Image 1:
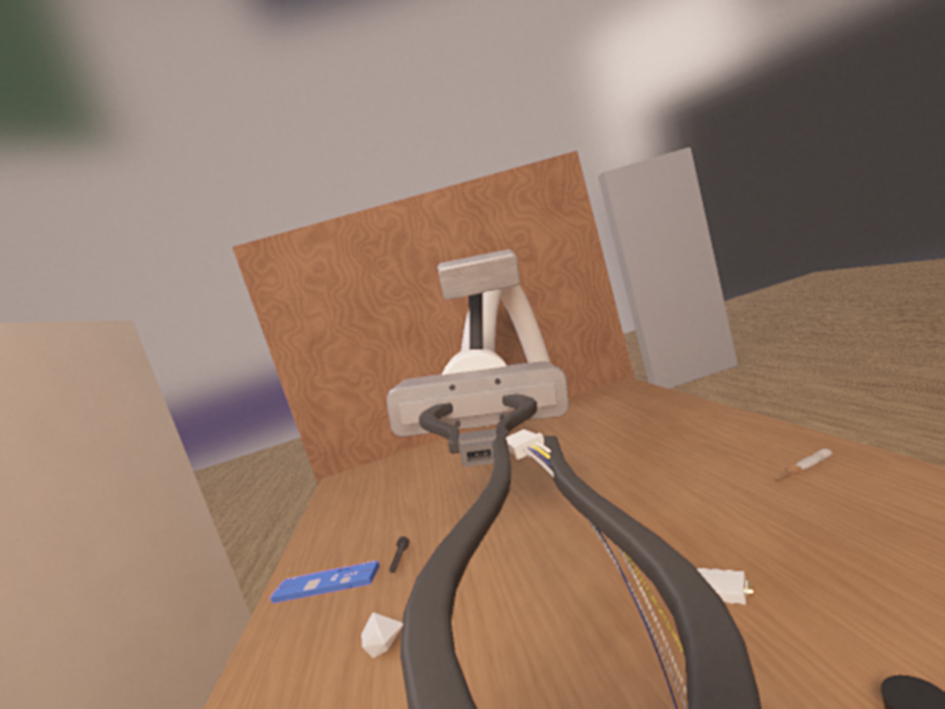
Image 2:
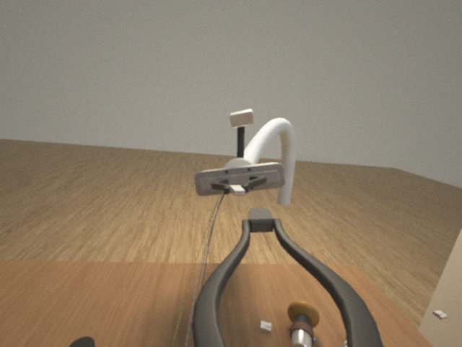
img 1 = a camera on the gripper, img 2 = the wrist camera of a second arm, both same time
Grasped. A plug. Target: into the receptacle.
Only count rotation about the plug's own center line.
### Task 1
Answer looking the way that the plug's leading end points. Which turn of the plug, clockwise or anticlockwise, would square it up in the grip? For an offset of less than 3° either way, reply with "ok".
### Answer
Clockwise
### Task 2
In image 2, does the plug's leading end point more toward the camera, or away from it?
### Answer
Toward
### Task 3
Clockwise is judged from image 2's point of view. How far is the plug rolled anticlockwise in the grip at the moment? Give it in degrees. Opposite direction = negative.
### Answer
-16
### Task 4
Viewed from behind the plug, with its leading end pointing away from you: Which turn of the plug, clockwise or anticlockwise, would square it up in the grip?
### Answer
Clockwise
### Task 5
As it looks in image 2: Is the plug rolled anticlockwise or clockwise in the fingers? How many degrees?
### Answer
Clockwise, 16°
